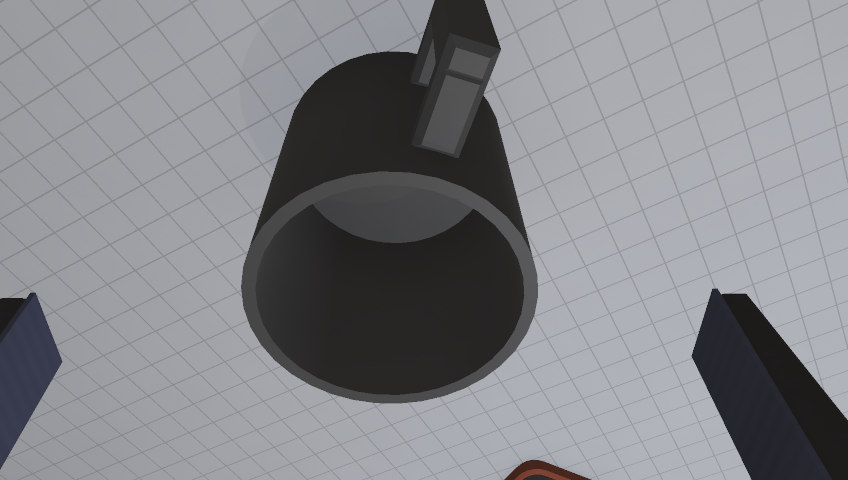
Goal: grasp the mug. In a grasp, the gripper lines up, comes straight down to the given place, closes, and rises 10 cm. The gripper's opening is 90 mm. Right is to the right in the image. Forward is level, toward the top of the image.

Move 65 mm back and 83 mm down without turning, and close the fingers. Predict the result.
It's held firmly, and lifts cleanly.

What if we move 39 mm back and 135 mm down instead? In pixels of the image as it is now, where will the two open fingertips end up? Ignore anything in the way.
[259, 142] and [531, 142]

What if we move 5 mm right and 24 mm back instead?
[126, 442] and [696, 435]
